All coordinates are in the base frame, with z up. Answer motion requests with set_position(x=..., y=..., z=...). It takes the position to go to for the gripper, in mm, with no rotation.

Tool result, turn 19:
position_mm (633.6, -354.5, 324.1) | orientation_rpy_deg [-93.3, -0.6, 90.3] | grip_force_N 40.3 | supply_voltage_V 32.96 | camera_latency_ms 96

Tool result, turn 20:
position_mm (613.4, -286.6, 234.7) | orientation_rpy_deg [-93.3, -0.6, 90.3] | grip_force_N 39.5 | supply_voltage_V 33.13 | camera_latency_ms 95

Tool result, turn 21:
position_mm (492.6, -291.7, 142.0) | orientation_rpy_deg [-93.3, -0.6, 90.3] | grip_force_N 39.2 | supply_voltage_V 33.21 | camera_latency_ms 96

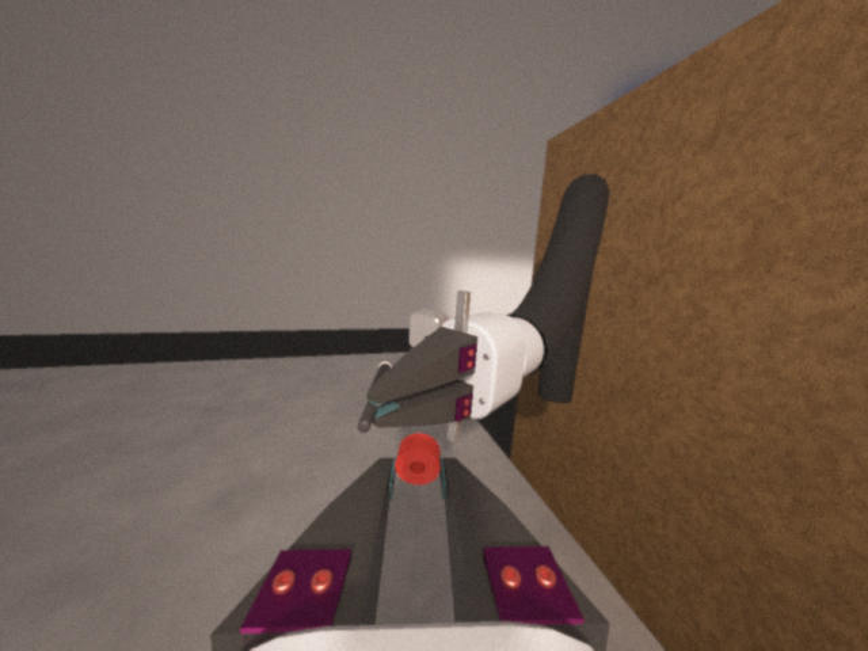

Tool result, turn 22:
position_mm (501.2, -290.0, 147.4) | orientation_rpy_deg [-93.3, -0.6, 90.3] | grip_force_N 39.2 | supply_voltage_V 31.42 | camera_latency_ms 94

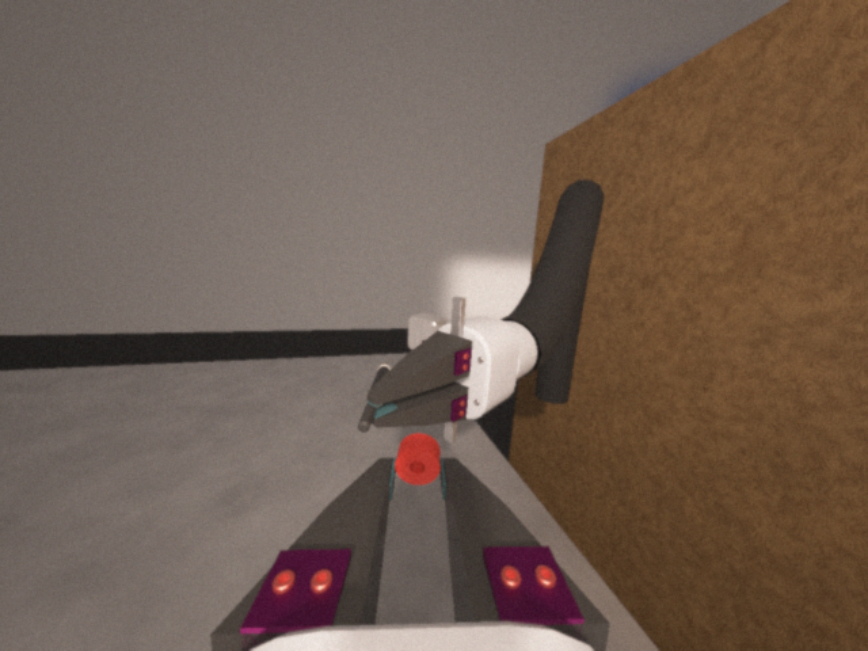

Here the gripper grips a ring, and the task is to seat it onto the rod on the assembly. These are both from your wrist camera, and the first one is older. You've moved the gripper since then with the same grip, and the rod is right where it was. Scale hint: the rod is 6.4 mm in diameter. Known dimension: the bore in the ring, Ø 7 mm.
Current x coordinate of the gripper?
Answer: 501.2 mm
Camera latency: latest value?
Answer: 94 ms
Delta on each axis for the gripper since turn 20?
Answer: (-112.2, -3.4, -87.3)
